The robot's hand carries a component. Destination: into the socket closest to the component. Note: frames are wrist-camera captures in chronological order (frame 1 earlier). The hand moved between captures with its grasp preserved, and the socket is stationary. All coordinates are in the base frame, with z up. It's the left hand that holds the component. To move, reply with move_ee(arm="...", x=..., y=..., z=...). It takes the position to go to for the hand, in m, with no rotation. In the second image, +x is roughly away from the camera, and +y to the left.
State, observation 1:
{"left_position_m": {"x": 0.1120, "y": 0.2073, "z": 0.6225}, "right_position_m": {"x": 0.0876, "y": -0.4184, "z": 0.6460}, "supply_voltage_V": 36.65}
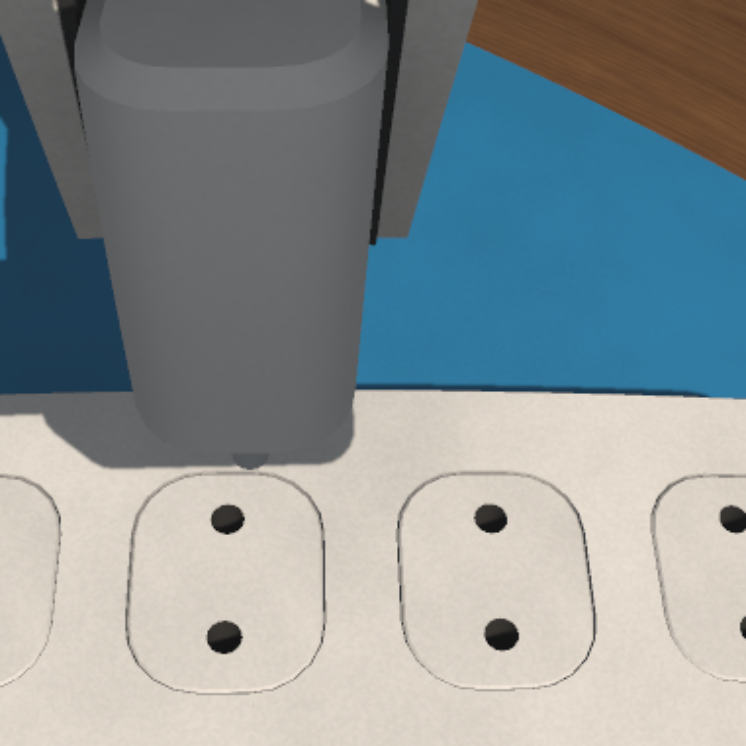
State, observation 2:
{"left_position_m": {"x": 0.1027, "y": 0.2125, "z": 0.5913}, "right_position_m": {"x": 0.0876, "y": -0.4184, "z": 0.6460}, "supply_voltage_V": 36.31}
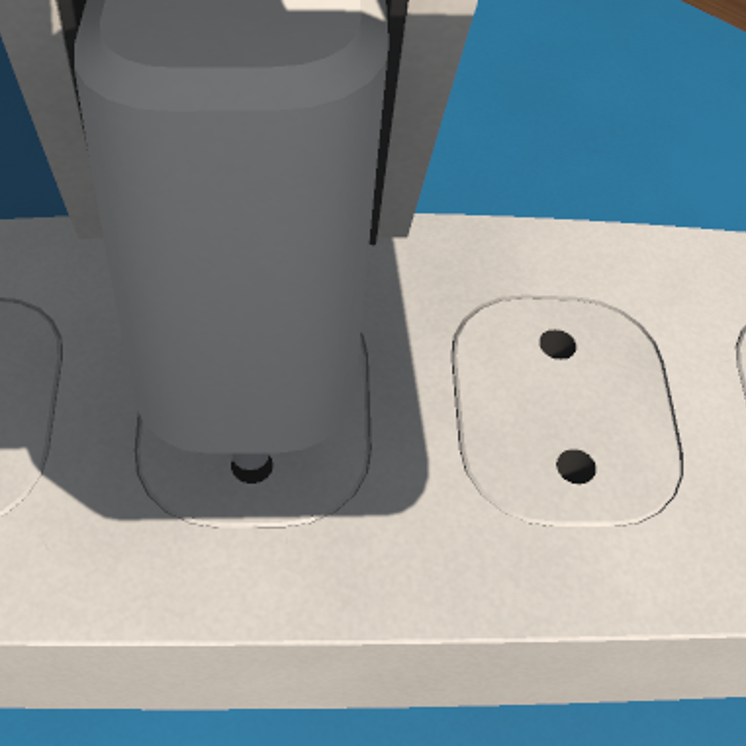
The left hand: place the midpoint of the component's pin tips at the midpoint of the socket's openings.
move_ee(arm="left", x=0.1026, y=0.2124, z=0.5894)
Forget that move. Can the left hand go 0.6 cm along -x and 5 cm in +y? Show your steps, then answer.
Now at {"x": 0.1027, "y": 0.2125, "z": 0.5913}
Move by {"x": -0.0060, "y": 0.0500, "z": 0.0000}
x: 0.1027 - 0.0060 = 0.0967
y: 0.2125 + 0.0500 = 0.2625
z: 0.5913 + 0.0000 = 0.5913
Answer: move_ee(arm="left", x=0.0967, y=0.2625, z=0.5913)
